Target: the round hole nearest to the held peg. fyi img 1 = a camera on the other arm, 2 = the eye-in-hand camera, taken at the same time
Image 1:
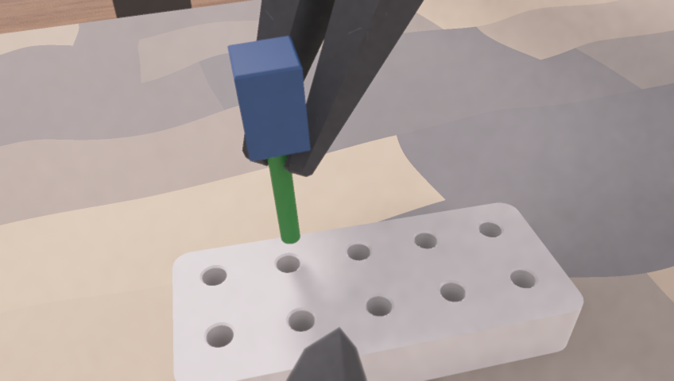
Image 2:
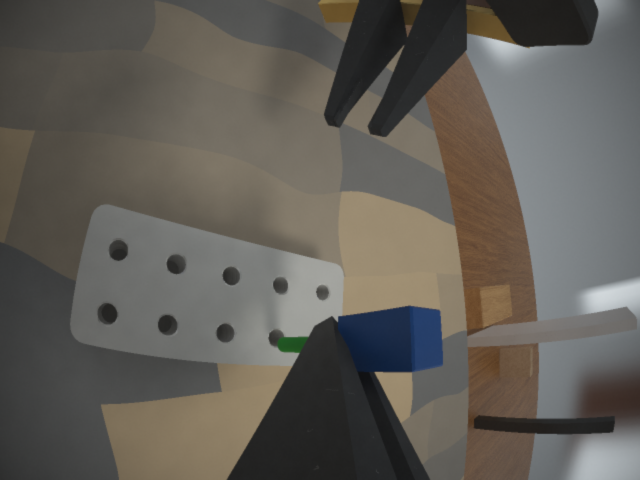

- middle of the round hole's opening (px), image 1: (288, 262)
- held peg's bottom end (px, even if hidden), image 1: (290, 238)
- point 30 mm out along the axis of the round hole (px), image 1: (281, 177)
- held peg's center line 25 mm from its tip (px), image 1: (280, 170)
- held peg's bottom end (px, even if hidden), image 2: (282, 344)
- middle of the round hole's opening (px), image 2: (277, 337)
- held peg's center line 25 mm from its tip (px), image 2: (330, 344)
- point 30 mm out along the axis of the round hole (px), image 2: (326, 343)
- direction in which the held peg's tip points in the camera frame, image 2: [-0.66, 0.28, 0.70]
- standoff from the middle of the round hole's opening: 7.3 mm
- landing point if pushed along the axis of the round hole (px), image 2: (273, 343)
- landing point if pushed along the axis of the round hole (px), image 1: (292, 256)
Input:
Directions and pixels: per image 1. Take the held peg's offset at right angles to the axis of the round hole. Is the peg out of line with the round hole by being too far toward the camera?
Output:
No
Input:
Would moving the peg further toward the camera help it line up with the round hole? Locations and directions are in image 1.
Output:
Yes
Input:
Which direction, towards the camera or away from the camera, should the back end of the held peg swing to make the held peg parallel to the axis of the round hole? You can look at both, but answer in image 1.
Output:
away
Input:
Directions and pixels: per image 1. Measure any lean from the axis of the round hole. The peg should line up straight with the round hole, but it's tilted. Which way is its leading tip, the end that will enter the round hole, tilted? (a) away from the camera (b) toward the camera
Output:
a
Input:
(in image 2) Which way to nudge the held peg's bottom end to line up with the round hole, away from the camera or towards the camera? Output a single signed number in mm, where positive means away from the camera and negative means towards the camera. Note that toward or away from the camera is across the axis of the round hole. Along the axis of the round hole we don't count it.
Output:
1.3
